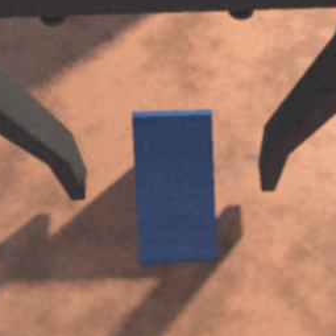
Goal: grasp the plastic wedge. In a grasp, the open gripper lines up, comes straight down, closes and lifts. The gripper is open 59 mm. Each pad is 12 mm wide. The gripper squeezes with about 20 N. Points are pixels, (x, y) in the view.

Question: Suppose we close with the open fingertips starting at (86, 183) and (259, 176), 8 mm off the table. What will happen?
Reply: It's held firmly, and lifts cleanly.
